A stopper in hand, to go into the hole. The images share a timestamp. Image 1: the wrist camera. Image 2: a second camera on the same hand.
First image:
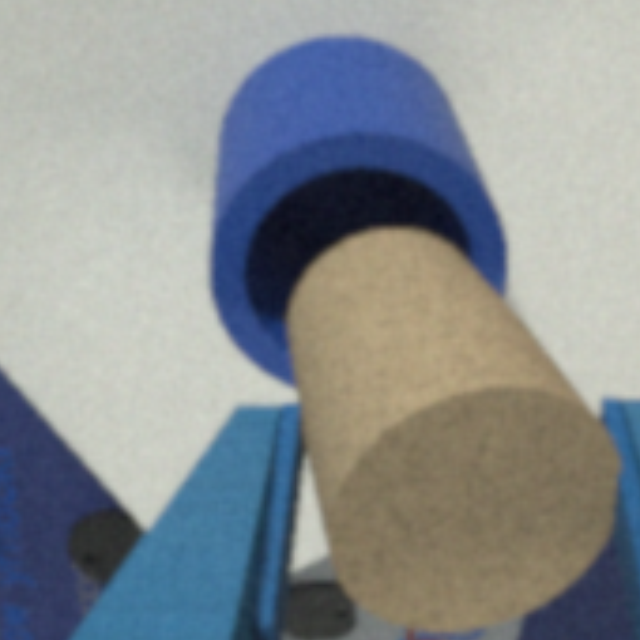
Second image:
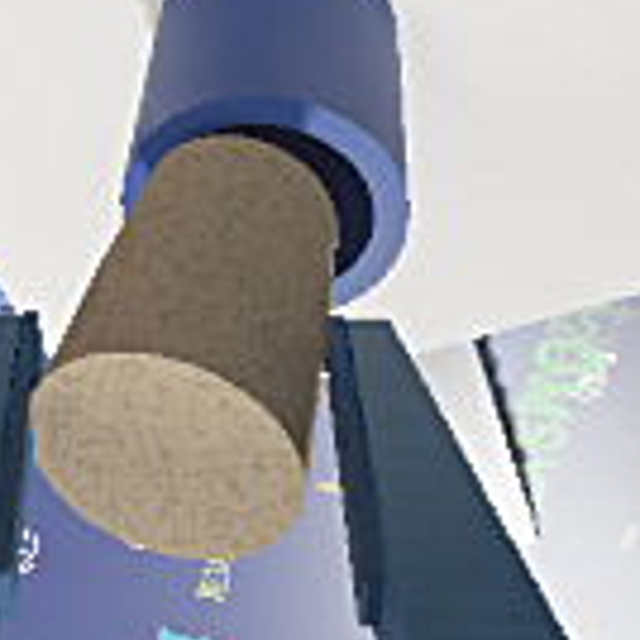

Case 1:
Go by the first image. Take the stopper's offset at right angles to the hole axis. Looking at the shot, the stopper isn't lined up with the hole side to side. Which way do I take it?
Left

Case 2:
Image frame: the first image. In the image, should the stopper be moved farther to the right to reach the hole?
No

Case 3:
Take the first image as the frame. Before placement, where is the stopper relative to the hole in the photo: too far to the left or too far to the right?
It's too far to the right.

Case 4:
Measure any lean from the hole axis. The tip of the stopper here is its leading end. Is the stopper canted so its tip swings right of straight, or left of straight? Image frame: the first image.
Left

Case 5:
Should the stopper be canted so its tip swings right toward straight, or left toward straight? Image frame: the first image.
Right

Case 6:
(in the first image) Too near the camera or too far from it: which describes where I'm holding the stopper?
Too far from it.

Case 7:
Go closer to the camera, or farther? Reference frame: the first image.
Closer.

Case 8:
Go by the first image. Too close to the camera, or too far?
Too far.
